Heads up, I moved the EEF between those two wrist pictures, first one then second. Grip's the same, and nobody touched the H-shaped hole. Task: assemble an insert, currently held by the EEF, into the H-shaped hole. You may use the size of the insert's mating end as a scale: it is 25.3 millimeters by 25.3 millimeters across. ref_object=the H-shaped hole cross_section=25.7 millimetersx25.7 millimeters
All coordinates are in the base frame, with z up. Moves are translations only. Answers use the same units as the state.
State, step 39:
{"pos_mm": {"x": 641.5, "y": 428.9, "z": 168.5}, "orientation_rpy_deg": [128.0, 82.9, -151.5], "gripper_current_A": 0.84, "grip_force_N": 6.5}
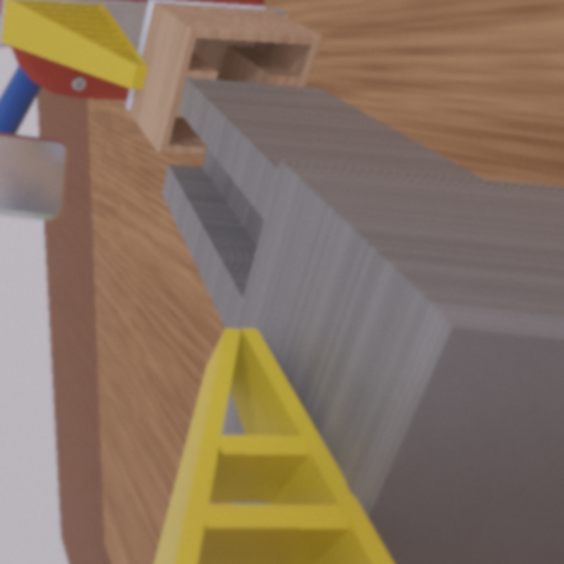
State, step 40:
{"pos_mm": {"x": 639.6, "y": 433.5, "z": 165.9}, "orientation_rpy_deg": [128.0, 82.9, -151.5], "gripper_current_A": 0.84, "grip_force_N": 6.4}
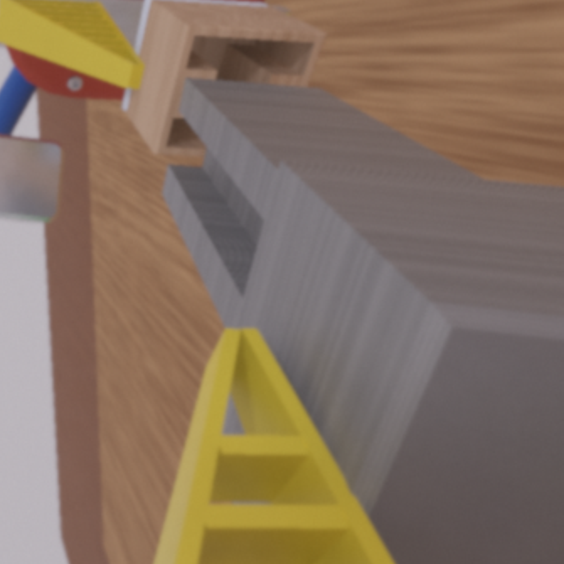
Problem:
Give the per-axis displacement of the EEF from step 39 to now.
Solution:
{"x": -1.9, "y": 4.6, "z": -2.6}
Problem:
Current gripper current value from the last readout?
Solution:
0.84 A
